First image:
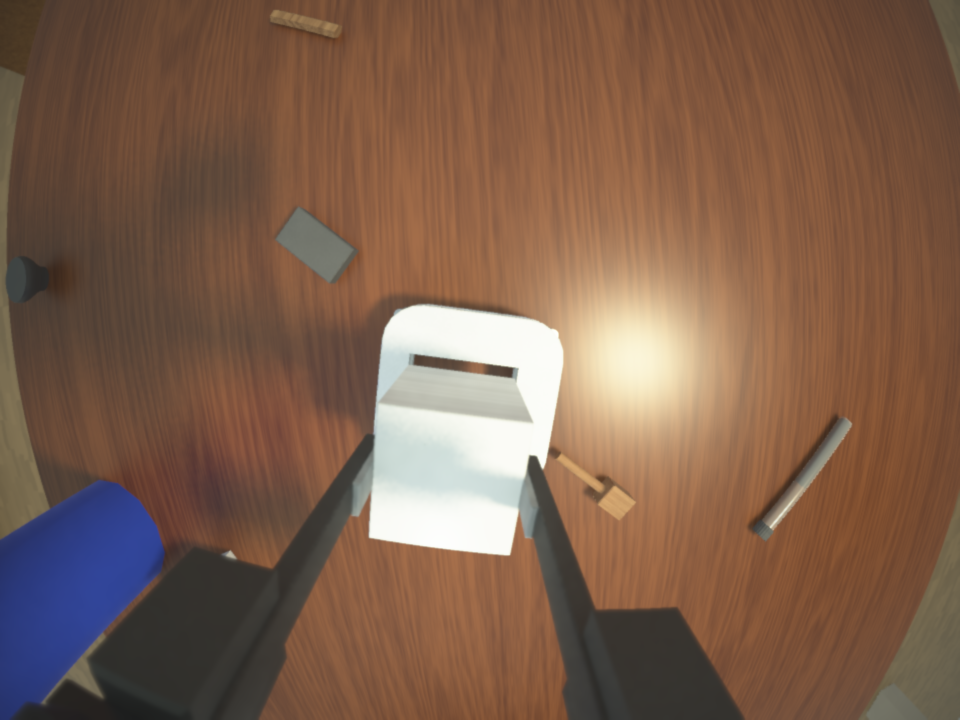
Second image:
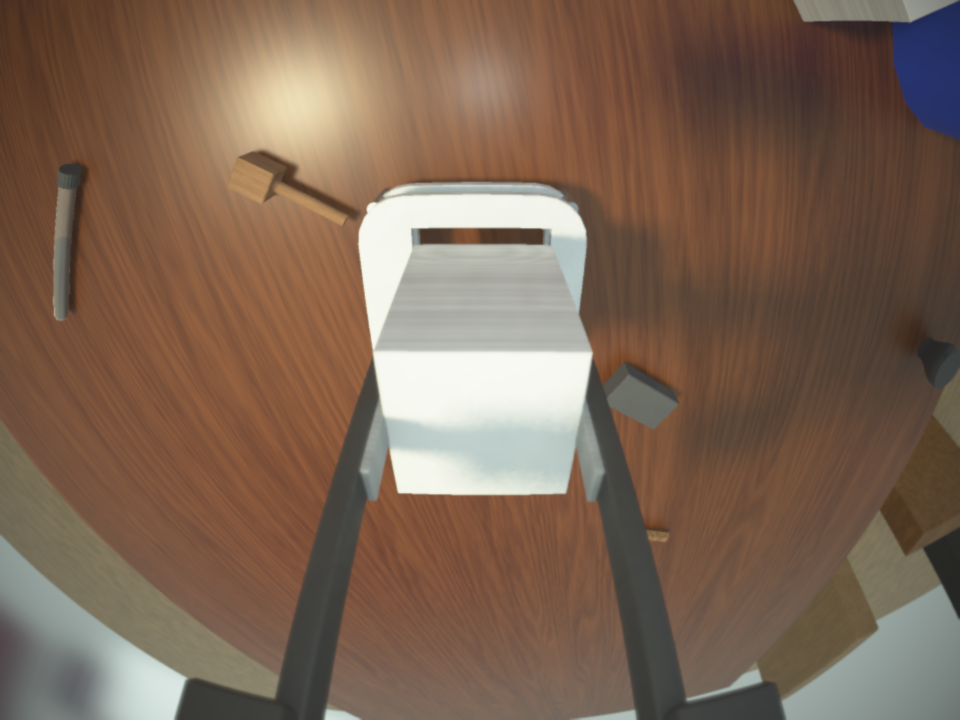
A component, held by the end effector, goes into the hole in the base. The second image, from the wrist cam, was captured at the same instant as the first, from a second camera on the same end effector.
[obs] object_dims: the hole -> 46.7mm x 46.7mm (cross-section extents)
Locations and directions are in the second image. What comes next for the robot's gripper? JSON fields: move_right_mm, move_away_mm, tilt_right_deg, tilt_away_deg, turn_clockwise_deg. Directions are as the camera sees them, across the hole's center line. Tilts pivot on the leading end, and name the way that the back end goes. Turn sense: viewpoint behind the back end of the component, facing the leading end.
{"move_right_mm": -0.6, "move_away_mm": 0.5, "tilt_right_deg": 0, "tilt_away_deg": 0, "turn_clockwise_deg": 0}
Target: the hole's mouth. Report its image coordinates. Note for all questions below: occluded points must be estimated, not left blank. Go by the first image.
(457, 413)
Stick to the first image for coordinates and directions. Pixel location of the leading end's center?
(454, 422)
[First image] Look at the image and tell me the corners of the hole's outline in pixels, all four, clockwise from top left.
(409, 353), (519, 367), (502, 469), (399, 456)
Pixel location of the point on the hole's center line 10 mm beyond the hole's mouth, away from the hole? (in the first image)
(456, 420)
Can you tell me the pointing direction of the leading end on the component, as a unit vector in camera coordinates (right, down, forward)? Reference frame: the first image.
[-0.01, -0.16, 0.99]
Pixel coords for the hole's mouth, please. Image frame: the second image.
(481, 290)
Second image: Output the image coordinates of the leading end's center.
(482, 304)
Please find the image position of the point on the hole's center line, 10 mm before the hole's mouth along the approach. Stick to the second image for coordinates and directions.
(481, 303)
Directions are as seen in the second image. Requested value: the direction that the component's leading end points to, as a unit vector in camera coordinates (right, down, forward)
[0.01, -0.56, 0.83]
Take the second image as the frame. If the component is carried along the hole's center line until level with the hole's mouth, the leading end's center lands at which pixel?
(482, 289)
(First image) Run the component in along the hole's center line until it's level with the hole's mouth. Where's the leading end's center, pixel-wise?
(455, 414)
